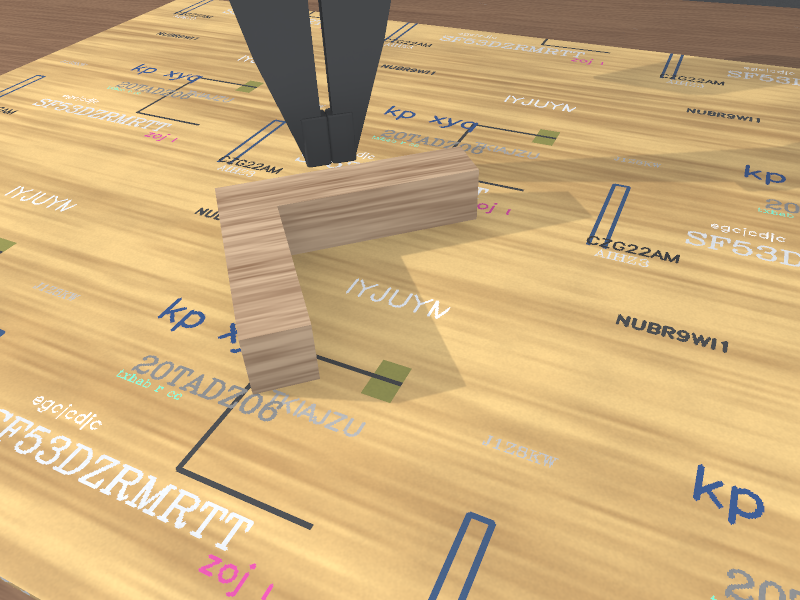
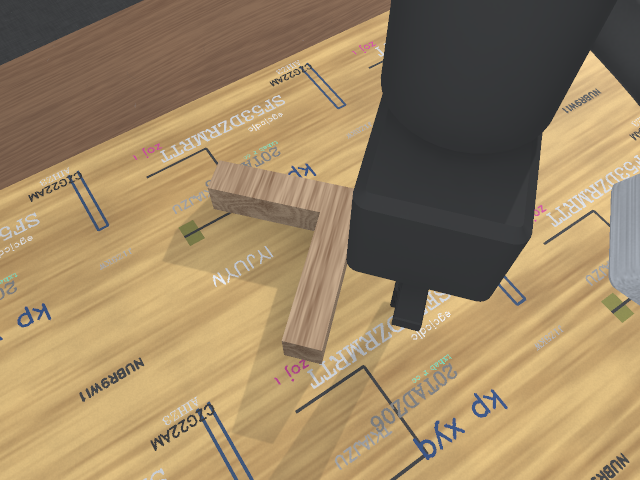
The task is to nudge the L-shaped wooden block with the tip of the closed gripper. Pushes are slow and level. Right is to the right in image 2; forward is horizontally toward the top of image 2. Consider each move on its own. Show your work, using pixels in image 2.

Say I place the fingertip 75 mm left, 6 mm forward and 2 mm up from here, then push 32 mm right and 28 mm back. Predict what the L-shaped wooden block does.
Center of mass: [301, 238]
Path: [248, 278] to [313, 333]
Looking along the push, its line passes 34 mm right of the center of mass.
Pushing on the right turns it counterclockwise.
Answer: It slides, and turns counterclockwise by about 15° (seen from above).

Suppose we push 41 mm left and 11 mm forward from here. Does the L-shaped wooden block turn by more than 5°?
Center of mass: [301, 238]
Path: [401, 290] to [316, 269]
Looking along the push, its line passes 14 mm left of the center of mass.
Pushing on the left turns it clockwise.
Answer: Yes

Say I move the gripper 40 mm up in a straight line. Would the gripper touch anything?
Path of the gripper's tip: [401, 290] to [414, 252]
Height above the table: 7 mm to 47 mm
Nothing is in the way.
Answer: No.
